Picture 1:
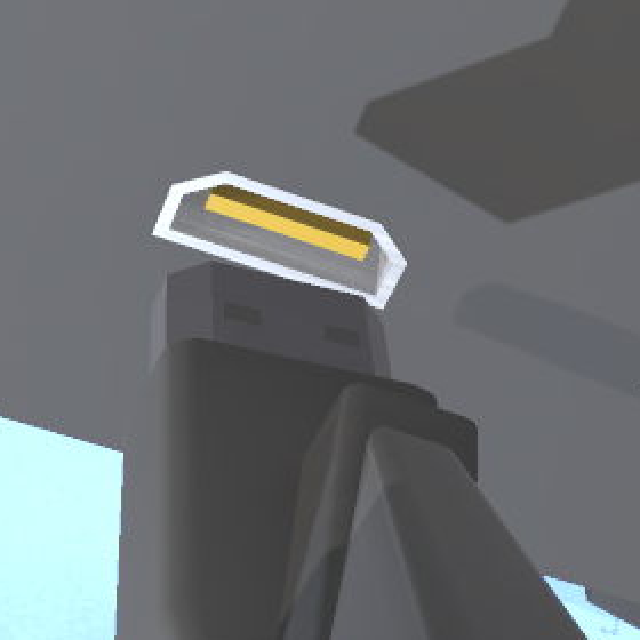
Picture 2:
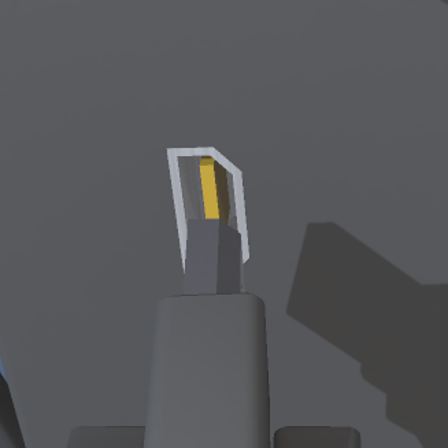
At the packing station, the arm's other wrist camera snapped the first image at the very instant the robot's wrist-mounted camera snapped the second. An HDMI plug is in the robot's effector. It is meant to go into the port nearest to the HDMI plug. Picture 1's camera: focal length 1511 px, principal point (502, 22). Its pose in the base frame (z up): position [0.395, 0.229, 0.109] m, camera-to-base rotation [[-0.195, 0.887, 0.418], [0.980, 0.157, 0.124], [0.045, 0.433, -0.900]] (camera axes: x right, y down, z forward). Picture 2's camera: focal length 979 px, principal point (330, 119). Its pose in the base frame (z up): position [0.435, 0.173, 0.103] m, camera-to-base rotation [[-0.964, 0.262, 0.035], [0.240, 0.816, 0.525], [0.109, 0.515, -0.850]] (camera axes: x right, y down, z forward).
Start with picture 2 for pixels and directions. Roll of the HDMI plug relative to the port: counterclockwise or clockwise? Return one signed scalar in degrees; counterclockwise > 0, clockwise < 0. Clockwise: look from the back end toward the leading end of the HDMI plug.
-2.0
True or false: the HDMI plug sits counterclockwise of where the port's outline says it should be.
False.
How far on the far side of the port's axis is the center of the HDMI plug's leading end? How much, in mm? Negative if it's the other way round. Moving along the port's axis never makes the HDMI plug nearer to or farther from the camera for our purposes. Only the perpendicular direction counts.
-0.6
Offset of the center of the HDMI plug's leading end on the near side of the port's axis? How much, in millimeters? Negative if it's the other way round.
0.6
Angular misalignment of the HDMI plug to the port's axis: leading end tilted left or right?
left
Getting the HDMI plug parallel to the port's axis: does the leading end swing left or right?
right
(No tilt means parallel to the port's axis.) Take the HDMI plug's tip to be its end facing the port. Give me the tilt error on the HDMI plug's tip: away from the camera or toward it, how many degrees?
Toward the camera, 8.7°
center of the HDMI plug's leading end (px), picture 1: (275, 303)
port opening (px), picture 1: (286, 235)
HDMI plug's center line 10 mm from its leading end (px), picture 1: (283, 425)
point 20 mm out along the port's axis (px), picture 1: (242, 468)
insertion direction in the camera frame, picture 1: [0.00, -0.52, 0.85]
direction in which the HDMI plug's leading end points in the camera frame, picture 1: [-0.17, -0.53, 0.83]
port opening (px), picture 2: (210, 216)
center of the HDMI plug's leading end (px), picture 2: (219, 269)
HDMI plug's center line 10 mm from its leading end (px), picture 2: (215, 360)
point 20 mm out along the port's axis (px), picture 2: (186, 363)
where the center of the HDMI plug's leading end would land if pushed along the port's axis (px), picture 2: (227, 214)
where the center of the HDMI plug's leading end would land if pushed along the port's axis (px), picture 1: (291, 216)
